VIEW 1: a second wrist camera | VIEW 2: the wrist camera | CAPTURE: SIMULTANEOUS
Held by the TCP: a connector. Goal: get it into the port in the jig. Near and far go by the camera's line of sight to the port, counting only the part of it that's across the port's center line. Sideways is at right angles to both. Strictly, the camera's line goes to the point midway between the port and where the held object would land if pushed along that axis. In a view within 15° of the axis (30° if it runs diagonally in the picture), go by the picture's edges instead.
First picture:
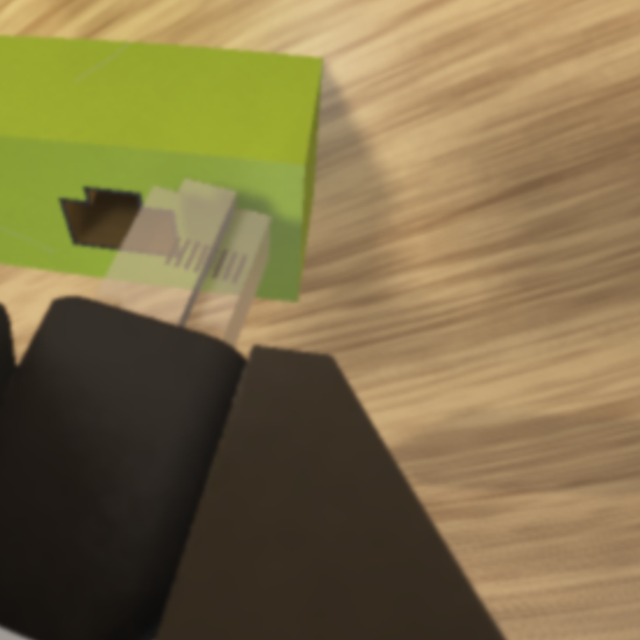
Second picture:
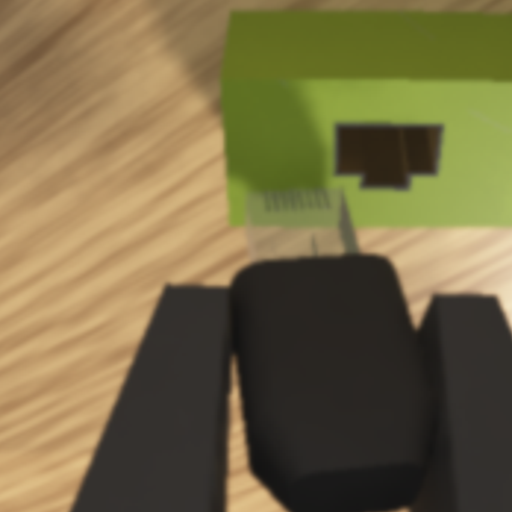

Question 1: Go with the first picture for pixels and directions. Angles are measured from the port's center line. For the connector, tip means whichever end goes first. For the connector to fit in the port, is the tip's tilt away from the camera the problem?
No

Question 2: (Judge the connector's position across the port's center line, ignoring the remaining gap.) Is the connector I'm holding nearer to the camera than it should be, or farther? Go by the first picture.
It's nearer than it should be.

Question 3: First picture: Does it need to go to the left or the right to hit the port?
left

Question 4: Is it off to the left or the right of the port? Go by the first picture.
right

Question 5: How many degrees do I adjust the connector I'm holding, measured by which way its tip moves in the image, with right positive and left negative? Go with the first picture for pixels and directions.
-8°
